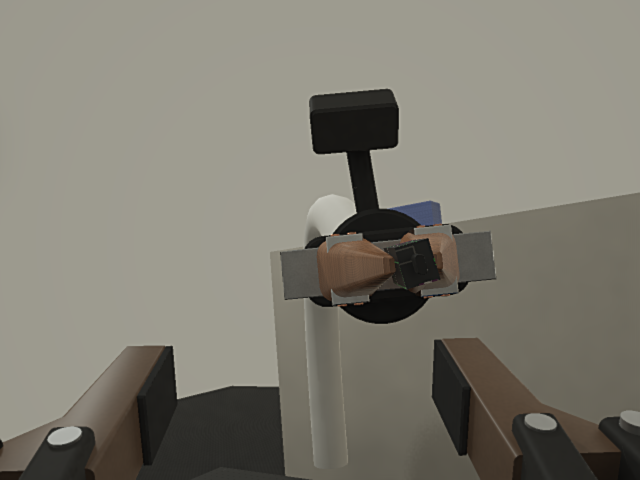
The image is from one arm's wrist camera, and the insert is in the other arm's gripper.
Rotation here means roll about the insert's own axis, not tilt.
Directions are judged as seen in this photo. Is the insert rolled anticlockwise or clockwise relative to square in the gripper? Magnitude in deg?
Anticlockwise, 10.5°
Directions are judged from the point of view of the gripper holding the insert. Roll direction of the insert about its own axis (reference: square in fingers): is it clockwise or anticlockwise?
Clockwise
